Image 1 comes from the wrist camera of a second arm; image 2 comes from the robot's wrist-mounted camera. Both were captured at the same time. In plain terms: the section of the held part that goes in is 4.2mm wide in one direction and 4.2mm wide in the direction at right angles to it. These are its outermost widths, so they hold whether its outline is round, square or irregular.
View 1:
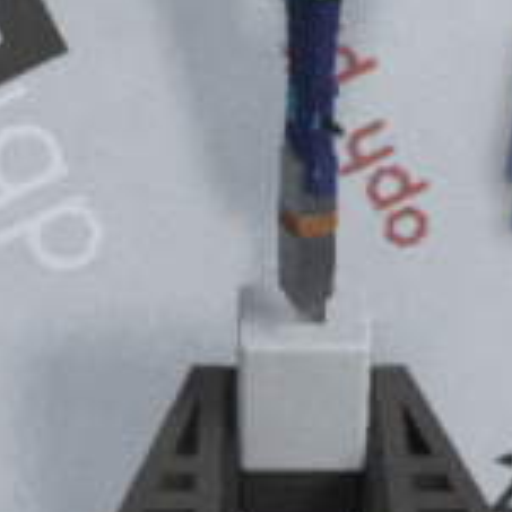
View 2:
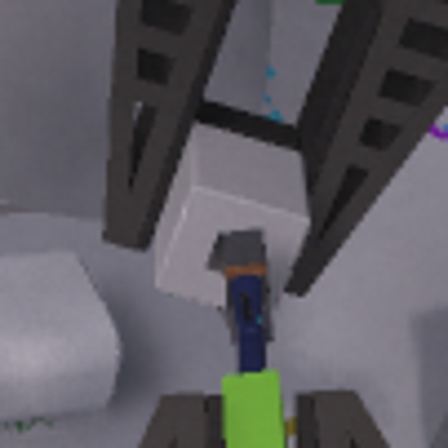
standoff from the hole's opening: 2.8 mm
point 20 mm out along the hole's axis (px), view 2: (238, 357)
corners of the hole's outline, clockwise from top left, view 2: (218, 232), (261, 244), (246, 280), (204, 268)
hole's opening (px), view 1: (302, 313)
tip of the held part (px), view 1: (305, 309)
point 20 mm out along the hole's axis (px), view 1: (306, 135)
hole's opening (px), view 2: (232, 256)
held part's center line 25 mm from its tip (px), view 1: (310, 75)
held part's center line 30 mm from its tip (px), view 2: (255, 396)

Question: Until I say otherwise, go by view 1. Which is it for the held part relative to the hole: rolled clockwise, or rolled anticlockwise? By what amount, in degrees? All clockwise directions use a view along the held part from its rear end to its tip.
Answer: Hard to tell from this view: somewhere between 20 degrees anticlockwise and 50 degrees anticlockwise. I'd look again from closer, or from another side.
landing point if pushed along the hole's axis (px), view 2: (243, 224)
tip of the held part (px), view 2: (244, 237)
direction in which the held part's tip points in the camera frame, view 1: [0.00, 0.82, 0.57]
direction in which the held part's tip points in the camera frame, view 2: [-0.03, -0.57, 0.82]

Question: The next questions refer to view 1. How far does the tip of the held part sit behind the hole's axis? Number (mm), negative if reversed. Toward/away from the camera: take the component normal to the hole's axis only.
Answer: -4.1

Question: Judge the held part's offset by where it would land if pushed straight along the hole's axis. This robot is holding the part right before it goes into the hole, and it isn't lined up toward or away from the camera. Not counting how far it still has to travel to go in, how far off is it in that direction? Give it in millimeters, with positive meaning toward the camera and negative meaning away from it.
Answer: +4.1 mm

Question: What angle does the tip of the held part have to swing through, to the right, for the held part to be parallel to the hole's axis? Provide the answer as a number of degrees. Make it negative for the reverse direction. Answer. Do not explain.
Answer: 0
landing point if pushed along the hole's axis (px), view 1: (304, 332)
